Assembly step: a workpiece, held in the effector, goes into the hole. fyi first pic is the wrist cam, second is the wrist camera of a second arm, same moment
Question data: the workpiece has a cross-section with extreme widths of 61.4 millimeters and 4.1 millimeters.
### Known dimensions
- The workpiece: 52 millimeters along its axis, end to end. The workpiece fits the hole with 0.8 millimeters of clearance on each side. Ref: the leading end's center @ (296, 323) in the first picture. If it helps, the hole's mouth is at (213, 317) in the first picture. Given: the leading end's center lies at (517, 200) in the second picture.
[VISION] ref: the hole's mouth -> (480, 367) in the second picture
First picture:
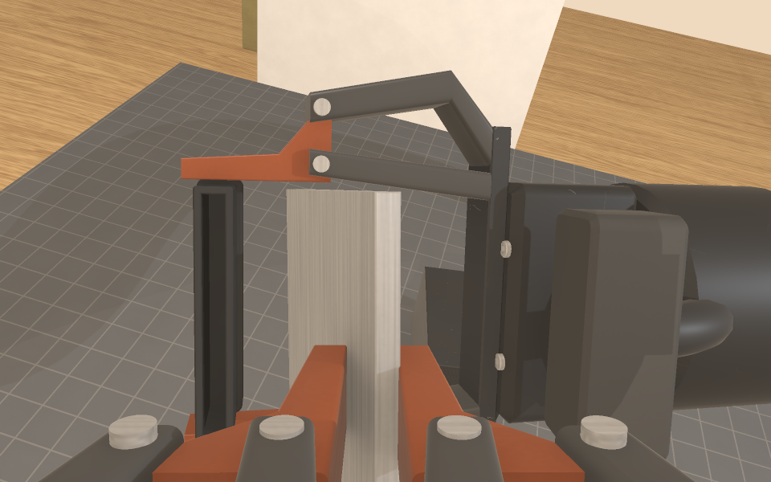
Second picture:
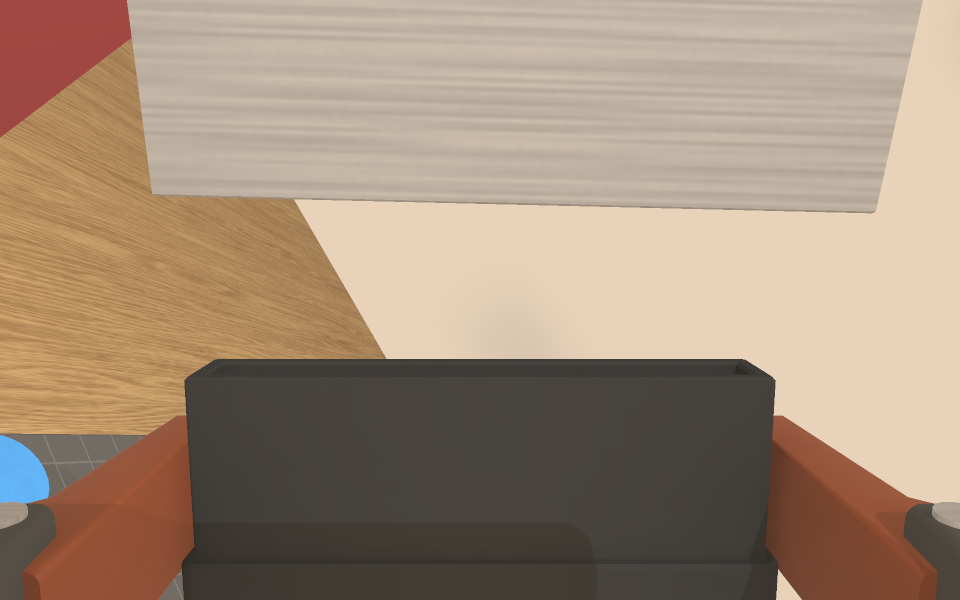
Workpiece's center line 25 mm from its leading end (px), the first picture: (331, 352)
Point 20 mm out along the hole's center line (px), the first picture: (205, 339)
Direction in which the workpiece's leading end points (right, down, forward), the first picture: [-0.40, -0.09, 0.91]
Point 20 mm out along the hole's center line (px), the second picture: (480, 198)
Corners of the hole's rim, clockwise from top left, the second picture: (206, 373), (223, 362), (736, 362), (753, 373)
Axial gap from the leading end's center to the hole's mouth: 20.0 mm
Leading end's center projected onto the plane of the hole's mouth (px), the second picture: (515, 420)
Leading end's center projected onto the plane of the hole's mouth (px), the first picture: (293, 303)
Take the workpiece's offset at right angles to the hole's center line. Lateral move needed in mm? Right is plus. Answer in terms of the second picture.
-3.7 mm
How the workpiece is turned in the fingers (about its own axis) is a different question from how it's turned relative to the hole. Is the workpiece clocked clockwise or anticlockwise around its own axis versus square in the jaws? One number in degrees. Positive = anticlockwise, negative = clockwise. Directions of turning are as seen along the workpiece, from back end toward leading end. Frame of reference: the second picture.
1
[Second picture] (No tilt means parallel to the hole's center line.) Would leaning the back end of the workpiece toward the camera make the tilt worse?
Yes
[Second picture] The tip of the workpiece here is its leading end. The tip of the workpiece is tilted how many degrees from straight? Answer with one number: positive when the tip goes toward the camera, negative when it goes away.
-12°
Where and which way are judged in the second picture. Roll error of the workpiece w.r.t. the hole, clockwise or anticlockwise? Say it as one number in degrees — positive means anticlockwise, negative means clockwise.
1
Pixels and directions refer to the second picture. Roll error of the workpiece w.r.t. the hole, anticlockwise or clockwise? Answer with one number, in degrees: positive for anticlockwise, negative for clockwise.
1
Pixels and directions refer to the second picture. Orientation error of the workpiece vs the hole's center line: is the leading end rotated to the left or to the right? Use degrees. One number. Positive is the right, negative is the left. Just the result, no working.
-2
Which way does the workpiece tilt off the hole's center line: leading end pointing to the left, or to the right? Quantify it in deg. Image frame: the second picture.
Left, 2°
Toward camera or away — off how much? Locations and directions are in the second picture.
20.0 mm toward the camera.
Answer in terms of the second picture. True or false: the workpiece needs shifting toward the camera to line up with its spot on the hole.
False
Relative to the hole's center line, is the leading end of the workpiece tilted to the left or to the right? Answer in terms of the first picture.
Left
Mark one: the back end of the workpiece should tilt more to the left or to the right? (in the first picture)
left
